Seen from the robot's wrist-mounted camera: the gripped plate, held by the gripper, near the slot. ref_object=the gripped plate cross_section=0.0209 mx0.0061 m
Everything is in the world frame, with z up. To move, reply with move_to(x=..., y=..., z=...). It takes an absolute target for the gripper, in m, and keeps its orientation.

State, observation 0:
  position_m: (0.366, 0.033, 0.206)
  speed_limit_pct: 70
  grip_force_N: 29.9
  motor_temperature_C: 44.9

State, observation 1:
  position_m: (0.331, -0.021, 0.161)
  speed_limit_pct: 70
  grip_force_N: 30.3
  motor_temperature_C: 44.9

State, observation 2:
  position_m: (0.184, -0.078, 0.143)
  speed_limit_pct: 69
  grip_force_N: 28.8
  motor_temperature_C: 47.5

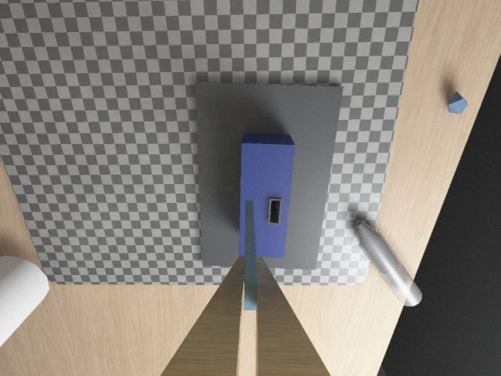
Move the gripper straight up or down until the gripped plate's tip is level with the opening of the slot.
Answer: move_to(x=0.184, y=-0.078, z=0.114)
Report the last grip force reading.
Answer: 28.8 N
